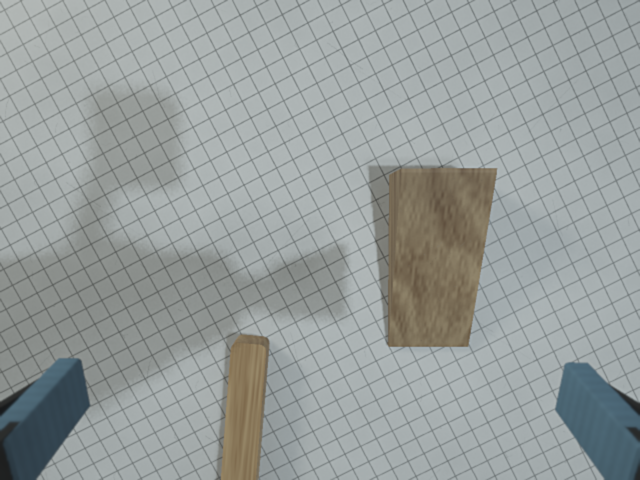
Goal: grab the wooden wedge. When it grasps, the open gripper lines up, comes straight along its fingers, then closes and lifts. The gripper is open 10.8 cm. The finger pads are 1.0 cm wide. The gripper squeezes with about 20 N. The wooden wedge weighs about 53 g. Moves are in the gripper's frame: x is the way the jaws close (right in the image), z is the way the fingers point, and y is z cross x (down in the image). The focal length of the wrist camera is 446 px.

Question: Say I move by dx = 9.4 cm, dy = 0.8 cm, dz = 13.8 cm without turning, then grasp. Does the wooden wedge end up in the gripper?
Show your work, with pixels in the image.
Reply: Open fingertips: [399, 232] and [604, 234]
Their height above the table: 1.1 cm
Way in: a finger hits the wooden wedge at [396, 230].
Answer: No

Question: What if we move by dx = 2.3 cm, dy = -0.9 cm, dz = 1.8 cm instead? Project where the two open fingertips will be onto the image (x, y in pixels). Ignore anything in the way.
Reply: [203, 309] and [619, 312]

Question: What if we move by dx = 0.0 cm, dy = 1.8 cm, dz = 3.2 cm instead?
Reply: [147, 368] and [497, 370]

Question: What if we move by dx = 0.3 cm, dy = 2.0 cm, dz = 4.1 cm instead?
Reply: [169, 355] and [495, 357]

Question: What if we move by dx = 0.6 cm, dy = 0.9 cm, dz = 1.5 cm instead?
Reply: [144, 374] and [548, 378]

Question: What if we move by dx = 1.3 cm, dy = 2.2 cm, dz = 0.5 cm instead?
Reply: [160, 444] and [583, 448]

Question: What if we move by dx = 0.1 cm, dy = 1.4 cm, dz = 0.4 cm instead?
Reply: [110, 422] and [546, 426]
